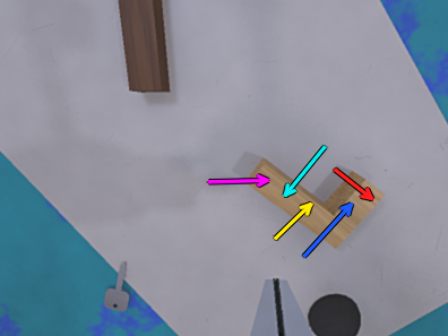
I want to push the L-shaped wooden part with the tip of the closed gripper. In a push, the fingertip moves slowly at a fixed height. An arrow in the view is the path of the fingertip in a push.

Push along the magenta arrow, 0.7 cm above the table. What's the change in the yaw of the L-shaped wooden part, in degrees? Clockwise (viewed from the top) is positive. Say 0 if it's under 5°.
8
